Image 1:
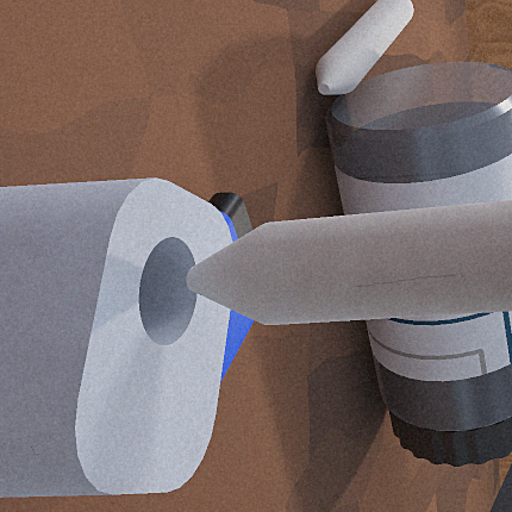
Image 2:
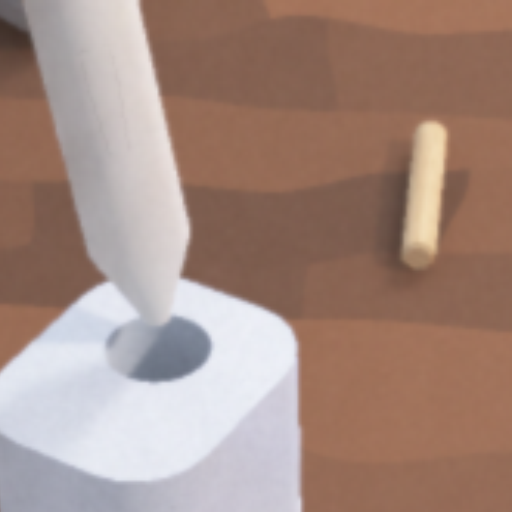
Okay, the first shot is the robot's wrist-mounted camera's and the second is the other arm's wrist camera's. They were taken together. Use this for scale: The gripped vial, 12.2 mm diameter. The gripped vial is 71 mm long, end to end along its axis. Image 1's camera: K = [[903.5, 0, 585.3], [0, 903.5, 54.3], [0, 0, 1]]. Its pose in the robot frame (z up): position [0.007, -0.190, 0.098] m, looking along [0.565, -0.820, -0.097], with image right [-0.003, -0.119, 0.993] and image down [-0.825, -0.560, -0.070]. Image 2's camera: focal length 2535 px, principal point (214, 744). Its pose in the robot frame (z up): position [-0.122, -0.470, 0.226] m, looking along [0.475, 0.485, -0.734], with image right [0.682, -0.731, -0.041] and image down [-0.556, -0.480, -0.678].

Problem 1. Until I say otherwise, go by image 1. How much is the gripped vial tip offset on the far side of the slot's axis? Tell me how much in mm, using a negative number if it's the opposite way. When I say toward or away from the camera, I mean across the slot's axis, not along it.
-0.3
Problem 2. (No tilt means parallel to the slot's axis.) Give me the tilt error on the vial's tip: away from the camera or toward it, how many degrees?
Away from the camera, 9.7°
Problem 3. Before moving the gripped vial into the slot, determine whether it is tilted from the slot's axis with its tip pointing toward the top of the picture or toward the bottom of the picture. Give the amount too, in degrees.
1.3° down
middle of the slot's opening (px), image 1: (169, 290)
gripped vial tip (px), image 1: (194, 278)
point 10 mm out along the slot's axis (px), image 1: (246, 286)
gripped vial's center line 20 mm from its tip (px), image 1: (337, 268)
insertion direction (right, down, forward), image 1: [-0.99, 0.07, 0.10]
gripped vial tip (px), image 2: (157, 318)
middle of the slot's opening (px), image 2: (157, 348)
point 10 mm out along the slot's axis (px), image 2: (153, 280)
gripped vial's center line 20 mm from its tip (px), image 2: (122, 173)
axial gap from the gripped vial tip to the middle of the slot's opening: 3.4 mm
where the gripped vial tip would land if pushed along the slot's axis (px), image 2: (159, 341)
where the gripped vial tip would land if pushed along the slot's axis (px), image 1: (169, 280)
